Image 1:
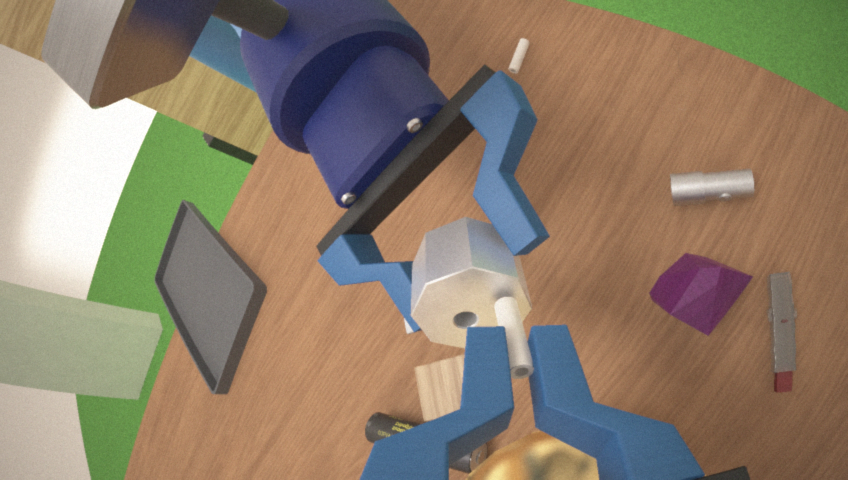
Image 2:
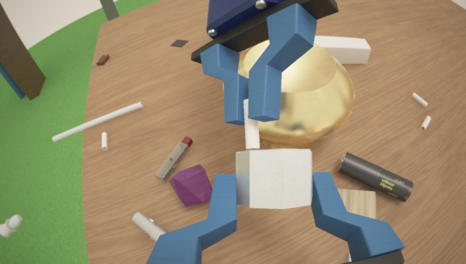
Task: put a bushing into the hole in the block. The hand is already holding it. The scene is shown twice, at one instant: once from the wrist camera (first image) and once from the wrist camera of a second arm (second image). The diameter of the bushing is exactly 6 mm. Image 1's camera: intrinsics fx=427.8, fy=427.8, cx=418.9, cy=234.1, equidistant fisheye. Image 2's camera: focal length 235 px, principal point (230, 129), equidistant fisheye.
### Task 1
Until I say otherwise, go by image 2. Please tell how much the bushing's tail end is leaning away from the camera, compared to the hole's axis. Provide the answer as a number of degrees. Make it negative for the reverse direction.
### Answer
0
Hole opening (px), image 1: (465, 320)
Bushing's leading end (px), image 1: (505, 305)
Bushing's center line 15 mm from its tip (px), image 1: (516, 349)
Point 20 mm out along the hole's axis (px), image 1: (470, 380)
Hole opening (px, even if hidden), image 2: (281, 151)
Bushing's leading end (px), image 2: (252, 148)
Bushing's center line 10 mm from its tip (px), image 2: (251, 126)
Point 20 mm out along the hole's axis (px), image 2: (280, 106)
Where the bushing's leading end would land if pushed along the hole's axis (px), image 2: (252, 152)
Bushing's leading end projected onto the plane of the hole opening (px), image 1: (504, 300)
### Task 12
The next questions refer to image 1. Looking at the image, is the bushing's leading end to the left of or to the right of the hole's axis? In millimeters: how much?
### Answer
Right, 11 mm
